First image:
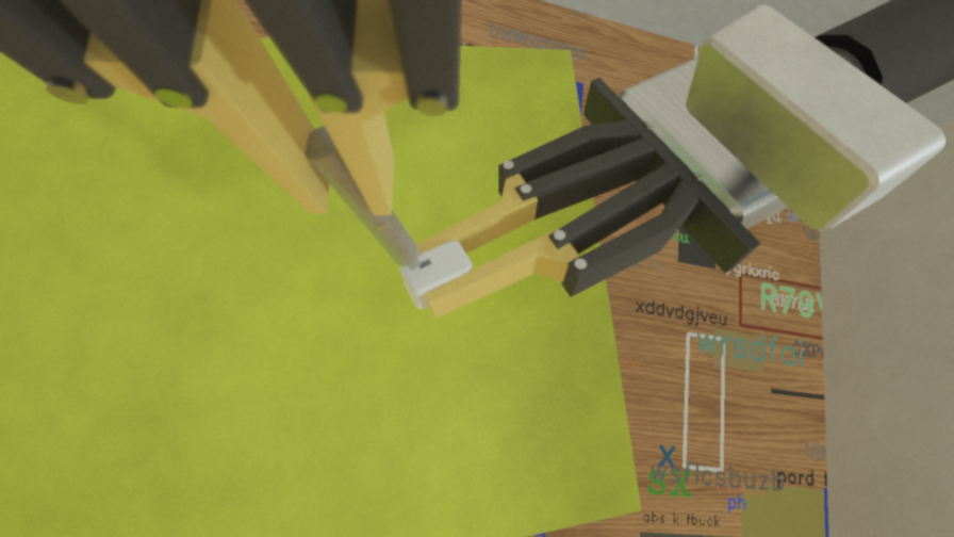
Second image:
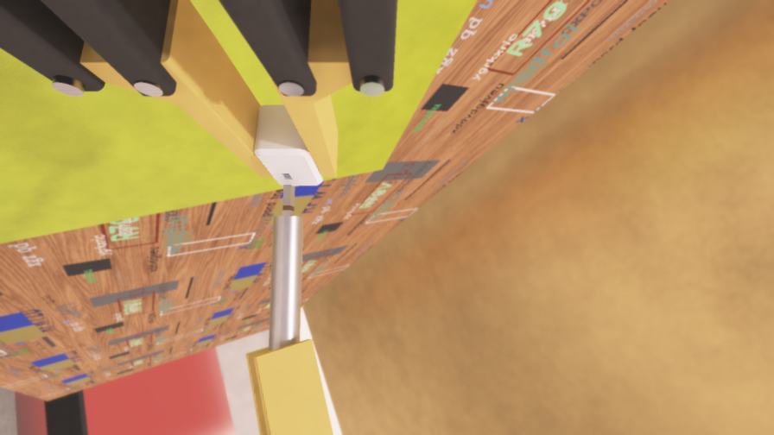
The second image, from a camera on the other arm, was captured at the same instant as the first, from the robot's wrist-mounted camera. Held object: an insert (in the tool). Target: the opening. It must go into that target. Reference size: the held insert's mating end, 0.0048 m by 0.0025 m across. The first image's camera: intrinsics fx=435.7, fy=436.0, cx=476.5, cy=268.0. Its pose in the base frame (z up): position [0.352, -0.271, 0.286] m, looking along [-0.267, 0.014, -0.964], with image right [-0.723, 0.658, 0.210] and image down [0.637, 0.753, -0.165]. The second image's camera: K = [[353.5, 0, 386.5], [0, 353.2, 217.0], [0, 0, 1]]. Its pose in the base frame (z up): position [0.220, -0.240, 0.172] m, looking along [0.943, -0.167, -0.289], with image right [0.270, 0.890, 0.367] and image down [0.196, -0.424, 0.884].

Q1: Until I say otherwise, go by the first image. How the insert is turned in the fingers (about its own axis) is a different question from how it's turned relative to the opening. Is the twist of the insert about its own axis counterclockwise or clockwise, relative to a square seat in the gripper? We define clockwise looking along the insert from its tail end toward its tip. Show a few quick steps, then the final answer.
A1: Across its tip, its midline runs from [409, 268] to [420, 262]
Square in the fingers, that would run from [409, 265] to [421, 265]
So it's rolled about 29° counterclockwise
Final answer: Counterclockwise
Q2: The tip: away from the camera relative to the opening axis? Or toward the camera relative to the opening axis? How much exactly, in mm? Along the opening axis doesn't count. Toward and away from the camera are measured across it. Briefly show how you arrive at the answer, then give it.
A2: The first image: tip at [415, 265], opening at [424, 263]
The second image: tip at [289, 185], opening at [286, 176]
Let g be the gap along the axis, d the offset away from the first image's camera, and s the offset to the right in the first image
s ≈ -3.9 mm
In the first image it looks -0.1 mm out along the axis: 0.49 g + 0.87 d + 0.02 s = -0.1
In the second image it looks 3.1 mm out along the axis: 0.93 g + 0.02 d - 0.38 s = 3.1
Solving: g = 1.8 mm, d = -1.0 mm
Final answer: Toward, 1.0 mm
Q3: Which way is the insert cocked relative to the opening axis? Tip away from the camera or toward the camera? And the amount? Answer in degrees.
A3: Away, 2°
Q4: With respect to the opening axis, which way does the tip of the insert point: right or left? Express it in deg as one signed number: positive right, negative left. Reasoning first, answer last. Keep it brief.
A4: Tip at [415, 265]
50 mm back along its center line: [363, 197]
If it were straight, that would be at [396, 183]
The difference has a component of 34.9 px left
At about 3.48 px/mm, that's 34.9 / 3.48 = 10.0 mm
Its tail end leans asin(10.0 / 50) = 12° that way, so its tip points right
Final answer: 12
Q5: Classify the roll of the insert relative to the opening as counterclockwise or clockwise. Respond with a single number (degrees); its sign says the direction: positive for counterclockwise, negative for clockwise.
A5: 1
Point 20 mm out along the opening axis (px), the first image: [419, 236]
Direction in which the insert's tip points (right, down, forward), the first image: [0.17, 0.39, 0.91]
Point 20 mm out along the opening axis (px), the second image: [281, 234]
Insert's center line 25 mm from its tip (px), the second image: [287, 259]
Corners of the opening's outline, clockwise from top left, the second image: [279, 173], [288, 173], [292, 179], [284, 179]
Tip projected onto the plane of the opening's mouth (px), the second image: [289, 181]
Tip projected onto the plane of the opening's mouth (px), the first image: [415, 267]
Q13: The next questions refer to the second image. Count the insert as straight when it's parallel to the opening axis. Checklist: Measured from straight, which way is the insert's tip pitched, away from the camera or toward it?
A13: The tip is pitched 11° toward the camera.
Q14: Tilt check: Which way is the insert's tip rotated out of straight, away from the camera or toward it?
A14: The tip is rotated 11° toward the camera.
